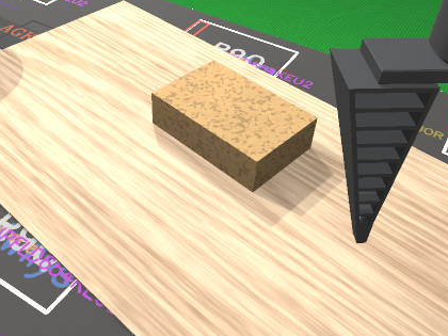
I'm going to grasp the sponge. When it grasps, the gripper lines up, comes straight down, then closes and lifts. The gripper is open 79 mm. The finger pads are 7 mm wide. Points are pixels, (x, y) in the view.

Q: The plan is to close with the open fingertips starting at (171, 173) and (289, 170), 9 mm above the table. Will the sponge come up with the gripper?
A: No
